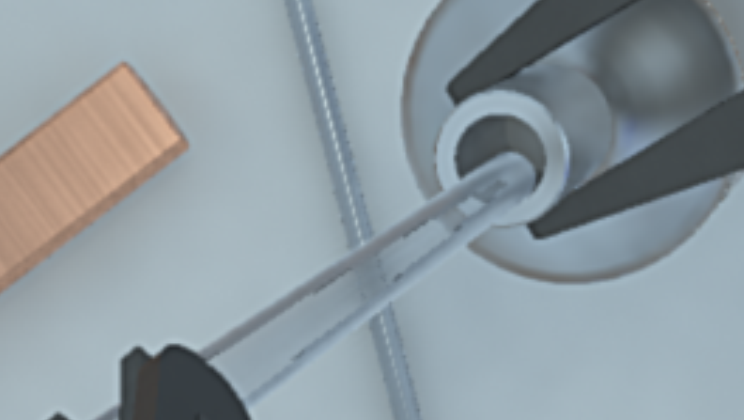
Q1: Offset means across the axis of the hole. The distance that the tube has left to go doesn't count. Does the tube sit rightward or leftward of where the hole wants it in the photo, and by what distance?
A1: Rightward, 3.6 mm
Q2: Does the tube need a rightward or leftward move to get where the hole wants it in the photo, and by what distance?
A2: Leftward, 3.6 mm
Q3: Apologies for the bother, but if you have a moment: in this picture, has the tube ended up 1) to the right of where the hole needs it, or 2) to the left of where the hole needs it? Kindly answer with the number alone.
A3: 1
